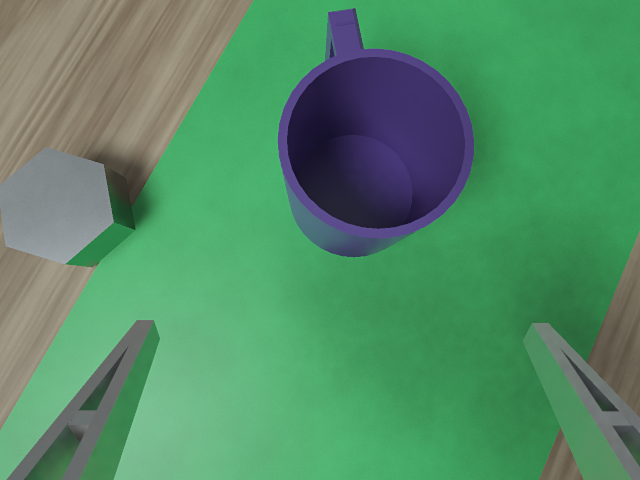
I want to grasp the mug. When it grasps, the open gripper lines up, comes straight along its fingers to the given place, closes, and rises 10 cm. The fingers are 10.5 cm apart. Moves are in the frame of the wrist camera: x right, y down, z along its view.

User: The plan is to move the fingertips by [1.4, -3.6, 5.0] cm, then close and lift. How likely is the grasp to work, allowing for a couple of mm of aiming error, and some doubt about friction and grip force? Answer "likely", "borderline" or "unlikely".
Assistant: borderline

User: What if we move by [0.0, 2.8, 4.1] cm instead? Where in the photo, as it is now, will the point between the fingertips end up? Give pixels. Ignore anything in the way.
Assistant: [337, 381]

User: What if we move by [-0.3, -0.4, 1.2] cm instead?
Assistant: [332, 308]

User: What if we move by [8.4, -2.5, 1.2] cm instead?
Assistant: [610, 241]

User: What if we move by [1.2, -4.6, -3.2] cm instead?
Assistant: [413, 138]
